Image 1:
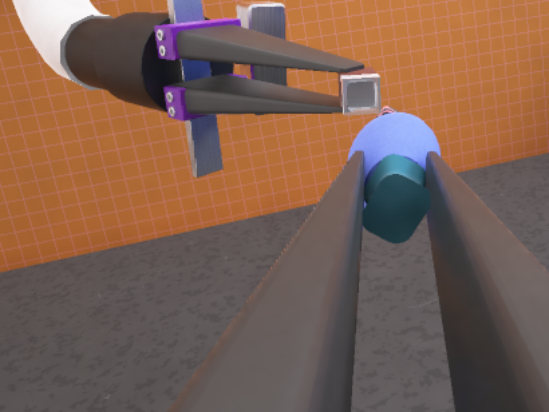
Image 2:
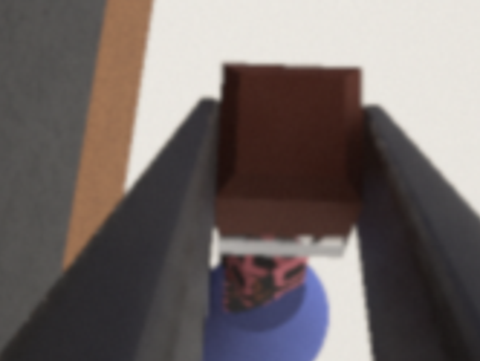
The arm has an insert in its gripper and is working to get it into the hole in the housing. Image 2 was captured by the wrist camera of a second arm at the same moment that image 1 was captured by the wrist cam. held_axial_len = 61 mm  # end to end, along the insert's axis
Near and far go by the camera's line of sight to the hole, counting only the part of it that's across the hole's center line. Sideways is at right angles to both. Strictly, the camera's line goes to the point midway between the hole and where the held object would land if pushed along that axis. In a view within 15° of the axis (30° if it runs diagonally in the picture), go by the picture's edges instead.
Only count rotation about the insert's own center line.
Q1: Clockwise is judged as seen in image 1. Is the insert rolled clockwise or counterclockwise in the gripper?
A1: clockwise
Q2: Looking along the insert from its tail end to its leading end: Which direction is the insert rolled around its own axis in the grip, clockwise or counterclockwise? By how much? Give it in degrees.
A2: clockwise, 29°
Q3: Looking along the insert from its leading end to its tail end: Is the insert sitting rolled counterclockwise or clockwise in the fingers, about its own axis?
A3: counterclockwise
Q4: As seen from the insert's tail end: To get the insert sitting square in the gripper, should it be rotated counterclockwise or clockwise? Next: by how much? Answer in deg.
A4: counterclockwise, 29°
